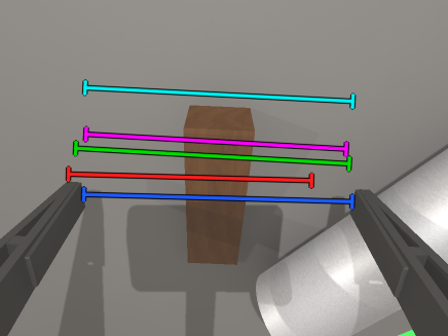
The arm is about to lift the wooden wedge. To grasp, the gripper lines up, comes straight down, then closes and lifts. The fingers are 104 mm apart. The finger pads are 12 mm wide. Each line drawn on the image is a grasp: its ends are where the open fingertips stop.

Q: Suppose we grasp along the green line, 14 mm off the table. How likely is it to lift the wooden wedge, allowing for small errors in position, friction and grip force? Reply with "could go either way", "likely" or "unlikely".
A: likely
